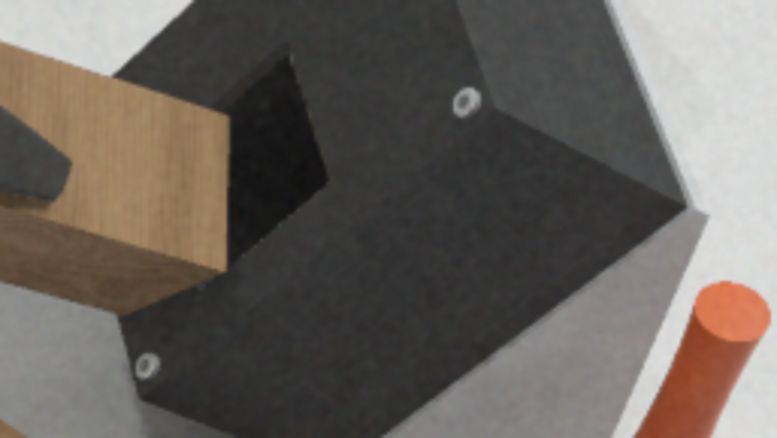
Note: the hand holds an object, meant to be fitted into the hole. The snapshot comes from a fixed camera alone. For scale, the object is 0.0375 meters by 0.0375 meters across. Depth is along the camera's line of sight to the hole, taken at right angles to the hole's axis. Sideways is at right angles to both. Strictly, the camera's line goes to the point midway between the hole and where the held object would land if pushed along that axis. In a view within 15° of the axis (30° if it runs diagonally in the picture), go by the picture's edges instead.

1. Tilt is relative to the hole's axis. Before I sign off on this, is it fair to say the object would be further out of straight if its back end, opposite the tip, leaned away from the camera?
Yes
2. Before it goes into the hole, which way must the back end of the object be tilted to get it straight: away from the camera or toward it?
The back end must be tilted 4° toward the camera.
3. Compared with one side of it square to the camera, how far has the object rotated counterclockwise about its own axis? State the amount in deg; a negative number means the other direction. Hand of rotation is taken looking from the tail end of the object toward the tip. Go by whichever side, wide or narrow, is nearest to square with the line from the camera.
27
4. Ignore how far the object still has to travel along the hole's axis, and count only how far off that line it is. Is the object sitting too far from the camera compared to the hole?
Yes
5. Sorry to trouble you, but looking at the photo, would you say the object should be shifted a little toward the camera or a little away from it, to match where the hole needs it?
toward
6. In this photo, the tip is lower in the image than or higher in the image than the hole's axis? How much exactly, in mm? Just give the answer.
17 mm lower
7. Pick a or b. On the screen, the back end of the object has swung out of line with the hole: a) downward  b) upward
a
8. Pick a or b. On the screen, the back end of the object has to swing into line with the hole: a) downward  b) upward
b
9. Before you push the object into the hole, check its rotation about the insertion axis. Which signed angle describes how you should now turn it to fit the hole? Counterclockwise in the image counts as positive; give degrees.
+22°
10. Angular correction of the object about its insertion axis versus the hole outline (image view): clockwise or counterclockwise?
counterclockwise
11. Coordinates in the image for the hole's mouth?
(242,165)
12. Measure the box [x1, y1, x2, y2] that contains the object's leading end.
[128, 122, 228, 311]
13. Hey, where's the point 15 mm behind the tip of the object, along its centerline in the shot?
(125,202)
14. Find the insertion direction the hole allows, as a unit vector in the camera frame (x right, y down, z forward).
[0.77, 0.23, 0.60]
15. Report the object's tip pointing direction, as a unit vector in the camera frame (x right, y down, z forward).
[0.84, 0.17, 0.52]
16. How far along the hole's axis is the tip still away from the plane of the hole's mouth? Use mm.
3 mm
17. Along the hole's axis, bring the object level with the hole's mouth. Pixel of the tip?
(186,222)
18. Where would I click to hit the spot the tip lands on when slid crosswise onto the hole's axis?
(234,161)
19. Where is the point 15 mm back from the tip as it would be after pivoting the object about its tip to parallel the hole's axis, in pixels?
(130,198)
